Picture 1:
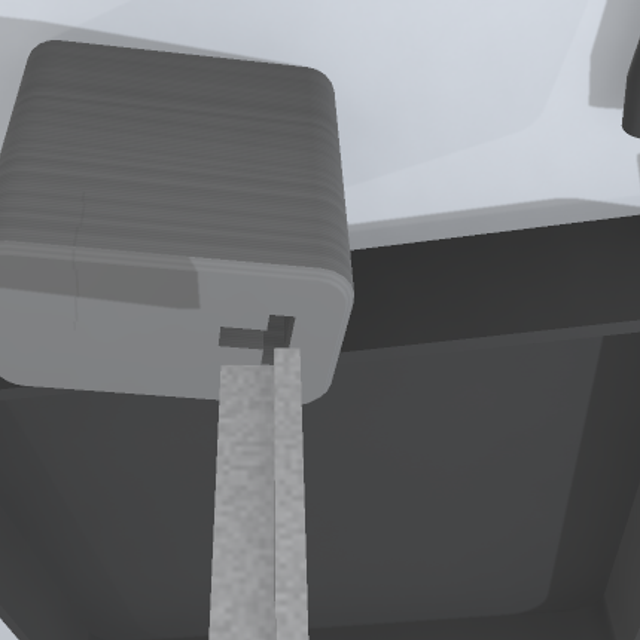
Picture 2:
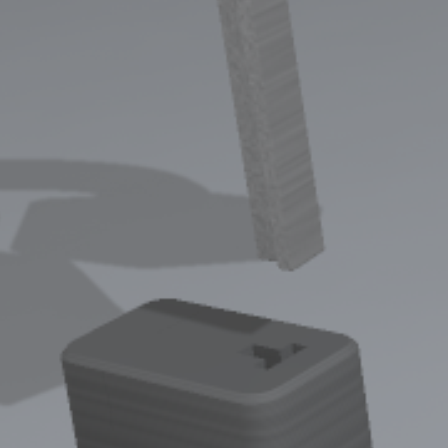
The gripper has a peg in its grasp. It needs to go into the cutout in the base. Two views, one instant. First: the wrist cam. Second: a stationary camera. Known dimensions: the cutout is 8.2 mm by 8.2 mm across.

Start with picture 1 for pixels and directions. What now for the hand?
Twist the peg 7° clockwise, as seen from its back end. Shift the peg 1 mm left and 7 mm away from the camera. Then guide it straight in.
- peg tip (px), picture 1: [259, 371]
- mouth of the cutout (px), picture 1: [254, 339]
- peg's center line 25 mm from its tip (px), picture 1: [258, 594]
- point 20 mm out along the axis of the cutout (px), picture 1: [255, 482]
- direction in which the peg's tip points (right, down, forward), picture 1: [0.01, -0.80, 0.61]
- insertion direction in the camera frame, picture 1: [0.00, -0.80, 0.61]
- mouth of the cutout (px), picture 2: [265, 353]
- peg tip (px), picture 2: [286, 259]
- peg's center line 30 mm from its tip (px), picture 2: [255, 54]
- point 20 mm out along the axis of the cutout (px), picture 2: [245, 218]
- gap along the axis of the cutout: 11 mm
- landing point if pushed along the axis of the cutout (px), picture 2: [297, 333]
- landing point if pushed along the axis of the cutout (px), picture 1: [259, 294]
